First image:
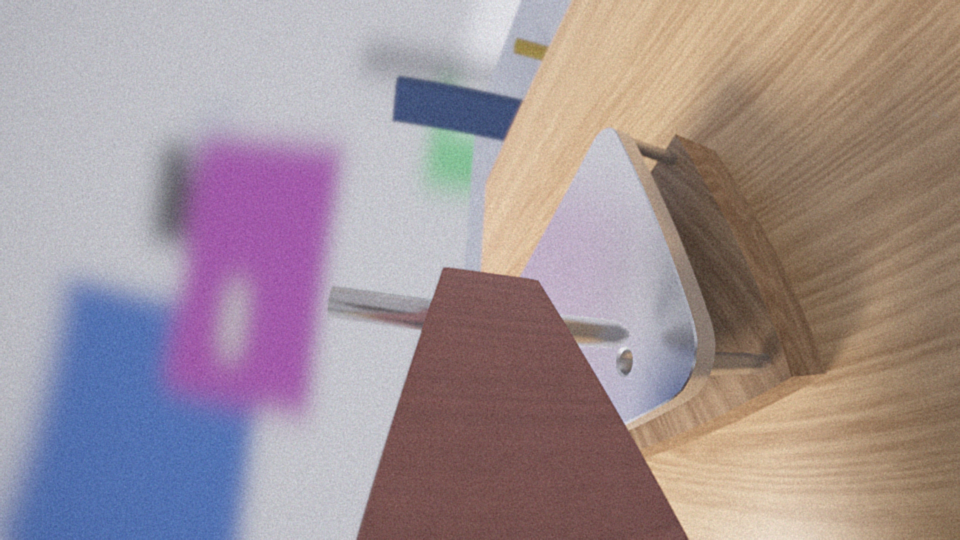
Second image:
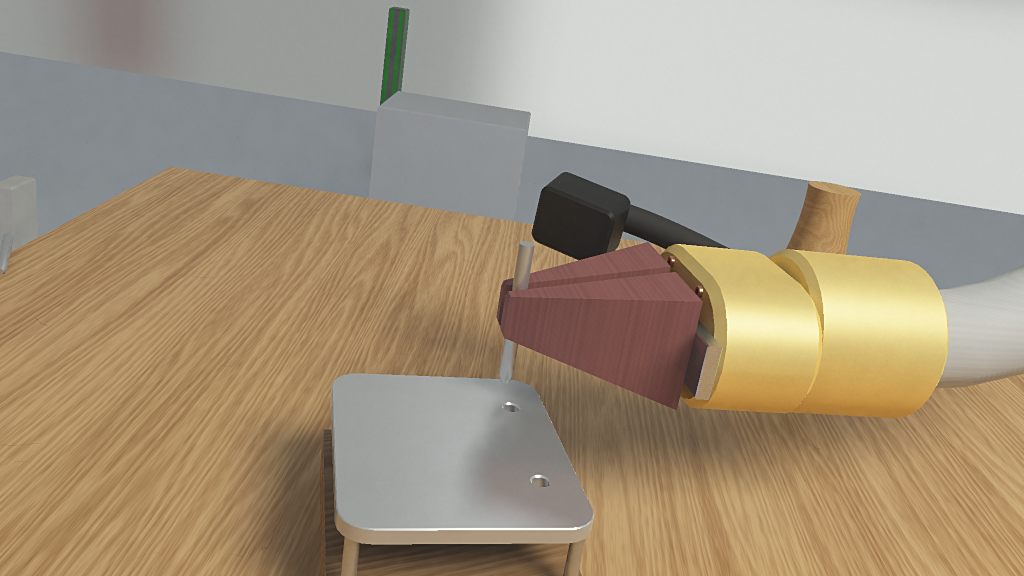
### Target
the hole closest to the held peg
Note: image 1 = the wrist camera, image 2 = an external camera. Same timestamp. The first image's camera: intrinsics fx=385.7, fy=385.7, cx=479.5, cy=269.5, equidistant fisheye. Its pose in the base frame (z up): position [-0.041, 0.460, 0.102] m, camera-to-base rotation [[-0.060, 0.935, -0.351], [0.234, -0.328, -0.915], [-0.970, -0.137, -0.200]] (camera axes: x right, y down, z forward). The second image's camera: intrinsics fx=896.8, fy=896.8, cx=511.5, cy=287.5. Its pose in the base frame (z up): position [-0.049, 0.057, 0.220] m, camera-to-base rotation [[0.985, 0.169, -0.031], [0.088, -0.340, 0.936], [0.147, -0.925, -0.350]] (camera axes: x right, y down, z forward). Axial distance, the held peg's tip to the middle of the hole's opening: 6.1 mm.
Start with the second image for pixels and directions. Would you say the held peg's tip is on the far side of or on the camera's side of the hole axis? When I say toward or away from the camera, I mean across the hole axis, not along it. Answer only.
Far side
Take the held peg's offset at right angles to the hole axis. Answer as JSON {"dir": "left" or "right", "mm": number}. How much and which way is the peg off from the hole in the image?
{"dir": "left", "mm": 4.3}
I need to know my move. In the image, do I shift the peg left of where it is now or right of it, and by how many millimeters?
Right of it, 4.3 mm
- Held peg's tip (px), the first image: (625, 335)
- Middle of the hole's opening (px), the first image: (624, 361)
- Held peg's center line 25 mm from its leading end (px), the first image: (517, 325)
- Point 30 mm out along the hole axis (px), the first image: (506, 354)
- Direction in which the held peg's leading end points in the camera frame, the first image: [0.97, 0.14, 0.20]
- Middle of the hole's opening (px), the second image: (511, 407)
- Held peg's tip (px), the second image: (504, 381)
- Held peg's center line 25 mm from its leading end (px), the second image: (513, 326)
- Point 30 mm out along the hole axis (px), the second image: (522, 340)
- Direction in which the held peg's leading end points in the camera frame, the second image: [-0.15, 0.93, 0.35]
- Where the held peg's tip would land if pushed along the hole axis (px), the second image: (502, 394)
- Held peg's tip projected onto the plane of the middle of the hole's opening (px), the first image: (647, 336)
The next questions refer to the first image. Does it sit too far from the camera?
No.
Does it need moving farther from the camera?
Yes.
